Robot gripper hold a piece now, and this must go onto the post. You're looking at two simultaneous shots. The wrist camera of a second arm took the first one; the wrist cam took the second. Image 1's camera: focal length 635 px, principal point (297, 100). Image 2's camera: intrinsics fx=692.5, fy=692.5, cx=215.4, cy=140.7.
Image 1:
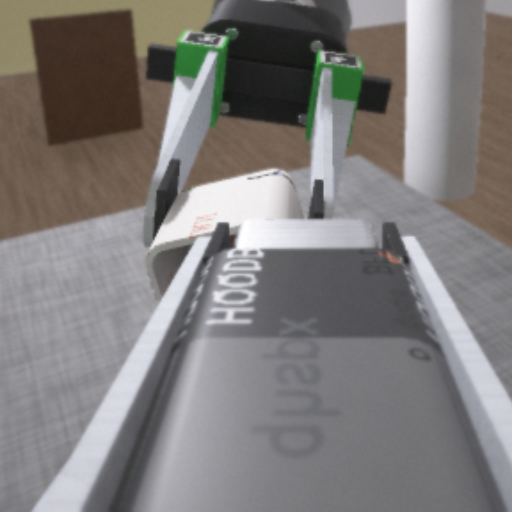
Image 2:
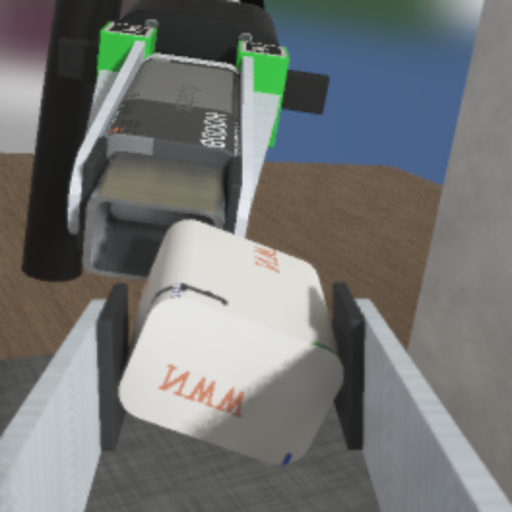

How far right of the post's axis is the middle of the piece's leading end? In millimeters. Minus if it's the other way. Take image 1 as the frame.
-15.4
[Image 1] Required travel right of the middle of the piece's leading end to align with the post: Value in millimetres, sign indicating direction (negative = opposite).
15.4
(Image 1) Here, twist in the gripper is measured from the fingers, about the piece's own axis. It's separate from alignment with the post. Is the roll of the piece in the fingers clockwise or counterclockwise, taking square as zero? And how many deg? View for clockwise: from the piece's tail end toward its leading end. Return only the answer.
23° clockwise
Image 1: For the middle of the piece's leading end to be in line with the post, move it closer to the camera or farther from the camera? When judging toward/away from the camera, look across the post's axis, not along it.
Closer
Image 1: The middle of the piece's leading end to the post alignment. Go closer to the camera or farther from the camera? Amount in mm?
7.9 mm closer
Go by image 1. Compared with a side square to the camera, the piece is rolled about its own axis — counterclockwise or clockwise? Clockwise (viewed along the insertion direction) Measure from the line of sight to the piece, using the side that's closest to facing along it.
Clockwise
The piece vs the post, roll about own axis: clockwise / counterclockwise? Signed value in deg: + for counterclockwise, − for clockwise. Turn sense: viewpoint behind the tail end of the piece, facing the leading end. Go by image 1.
-14
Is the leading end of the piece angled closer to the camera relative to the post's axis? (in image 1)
No
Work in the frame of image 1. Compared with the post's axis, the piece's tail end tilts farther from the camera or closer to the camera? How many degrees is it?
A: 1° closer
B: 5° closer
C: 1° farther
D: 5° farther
B
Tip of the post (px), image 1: (306, 261)
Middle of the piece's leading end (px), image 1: (226, 280)
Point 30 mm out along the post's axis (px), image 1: (305, 213)
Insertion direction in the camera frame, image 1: [-0.01, 0.15, -0.99]
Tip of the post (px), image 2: (151, 243)
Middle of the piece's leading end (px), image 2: (229, 288)
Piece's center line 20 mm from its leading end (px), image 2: (230, 345)
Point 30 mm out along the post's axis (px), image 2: (129, 336)
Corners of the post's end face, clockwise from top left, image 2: (87, 194), (225, 213), (213, 290), (81, 272)
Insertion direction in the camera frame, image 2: [0.03, -0.35, 0.94]
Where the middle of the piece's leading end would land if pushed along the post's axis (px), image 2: (230, 278)
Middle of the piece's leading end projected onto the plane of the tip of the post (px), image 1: (224, 287)
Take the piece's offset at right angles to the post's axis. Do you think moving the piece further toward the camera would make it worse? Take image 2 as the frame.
No
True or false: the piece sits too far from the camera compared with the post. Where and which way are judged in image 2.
True
